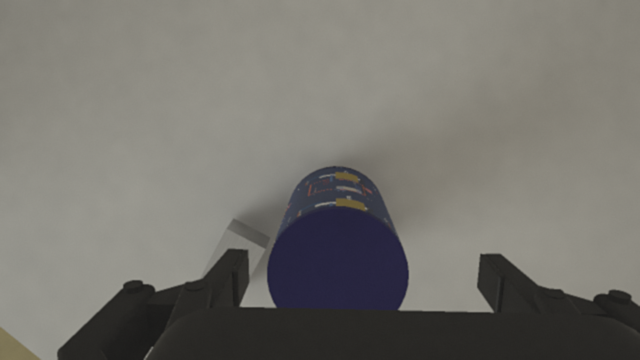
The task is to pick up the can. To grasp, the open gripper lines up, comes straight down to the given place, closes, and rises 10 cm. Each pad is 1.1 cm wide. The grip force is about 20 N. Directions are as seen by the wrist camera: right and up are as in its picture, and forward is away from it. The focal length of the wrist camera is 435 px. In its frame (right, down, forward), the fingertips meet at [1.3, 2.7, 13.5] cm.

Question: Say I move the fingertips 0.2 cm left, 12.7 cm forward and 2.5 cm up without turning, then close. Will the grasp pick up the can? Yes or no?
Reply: No

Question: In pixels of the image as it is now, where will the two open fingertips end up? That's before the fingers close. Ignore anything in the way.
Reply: [280, 183] and [398, 185]
